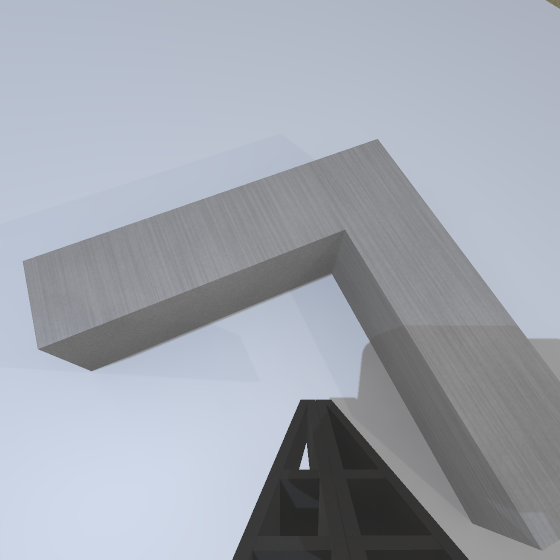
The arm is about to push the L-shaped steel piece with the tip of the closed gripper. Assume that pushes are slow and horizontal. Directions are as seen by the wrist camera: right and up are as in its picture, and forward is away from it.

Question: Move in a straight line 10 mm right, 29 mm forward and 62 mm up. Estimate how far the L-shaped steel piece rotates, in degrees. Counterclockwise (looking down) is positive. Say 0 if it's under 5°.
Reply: 0

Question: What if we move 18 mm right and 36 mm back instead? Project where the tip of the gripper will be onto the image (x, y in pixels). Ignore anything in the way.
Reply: (453, 504)

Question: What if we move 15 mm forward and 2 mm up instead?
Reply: (310, 391)

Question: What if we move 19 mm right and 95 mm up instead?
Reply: (390, 48)

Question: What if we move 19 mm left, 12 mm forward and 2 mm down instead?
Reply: (245, 410)
